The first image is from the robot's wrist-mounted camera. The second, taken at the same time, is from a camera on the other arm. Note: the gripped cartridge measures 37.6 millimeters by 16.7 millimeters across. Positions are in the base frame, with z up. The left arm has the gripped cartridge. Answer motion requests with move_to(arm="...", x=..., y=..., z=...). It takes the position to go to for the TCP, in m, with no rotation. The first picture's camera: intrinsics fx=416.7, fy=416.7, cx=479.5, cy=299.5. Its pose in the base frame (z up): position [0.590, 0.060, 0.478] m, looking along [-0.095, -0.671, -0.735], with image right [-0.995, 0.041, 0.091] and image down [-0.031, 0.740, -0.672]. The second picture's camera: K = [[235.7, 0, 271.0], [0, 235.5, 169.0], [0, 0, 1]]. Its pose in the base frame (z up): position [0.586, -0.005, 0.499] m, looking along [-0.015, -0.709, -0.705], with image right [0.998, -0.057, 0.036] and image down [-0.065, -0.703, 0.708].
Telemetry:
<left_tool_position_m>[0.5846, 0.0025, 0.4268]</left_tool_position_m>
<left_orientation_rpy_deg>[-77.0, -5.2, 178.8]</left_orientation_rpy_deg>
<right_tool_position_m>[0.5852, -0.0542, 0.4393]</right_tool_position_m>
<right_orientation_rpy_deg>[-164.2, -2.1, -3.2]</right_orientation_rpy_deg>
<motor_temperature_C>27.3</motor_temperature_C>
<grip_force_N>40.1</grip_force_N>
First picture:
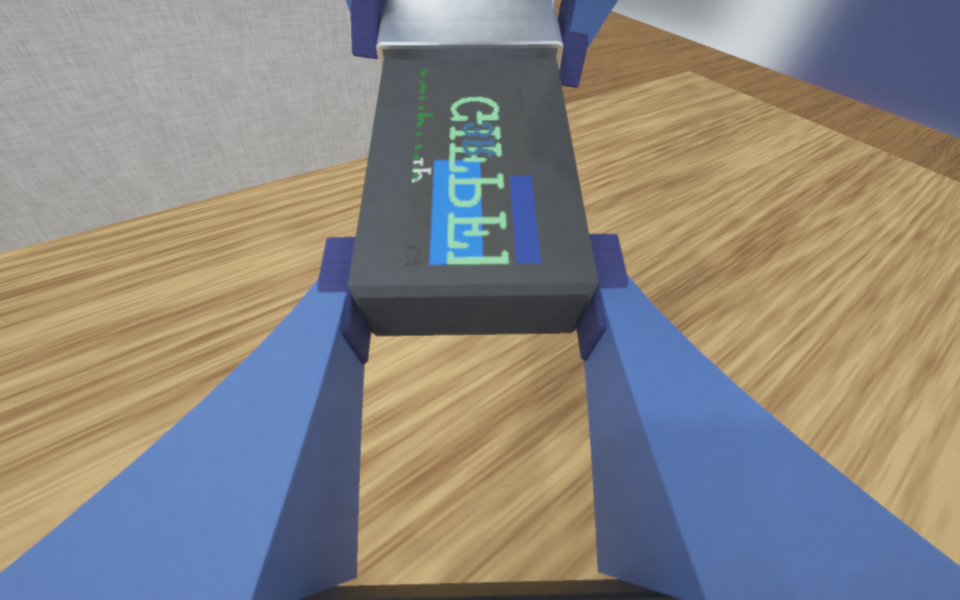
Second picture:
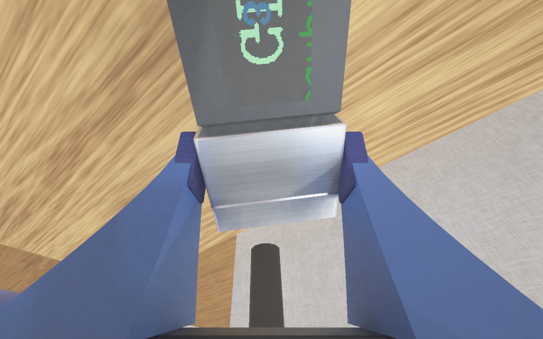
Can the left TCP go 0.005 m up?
move_to(arm="left", x=0.5846, y=0.0025, z=0.4318)
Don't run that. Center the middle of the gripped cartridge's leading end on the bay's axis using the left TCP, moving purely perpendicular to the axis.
move_to(arm="left", x=0.5846, y=0.0025, z=0.4268)
